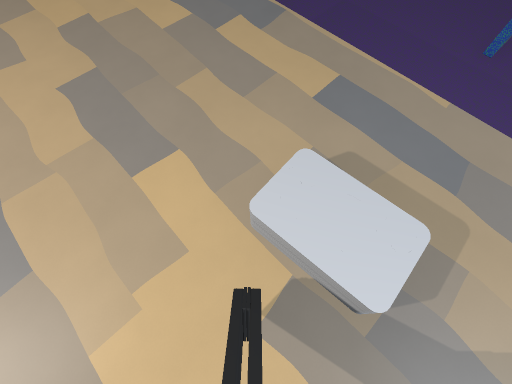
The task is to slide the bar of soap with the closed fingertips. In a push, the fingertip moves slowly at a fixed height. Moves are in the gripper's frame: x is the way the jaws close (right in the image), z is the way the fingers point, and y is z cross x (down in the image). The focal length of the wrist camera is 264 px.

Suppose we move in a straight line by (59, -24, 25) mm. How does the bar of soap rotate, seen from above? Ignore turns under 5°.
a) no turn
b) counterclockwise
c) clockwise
b
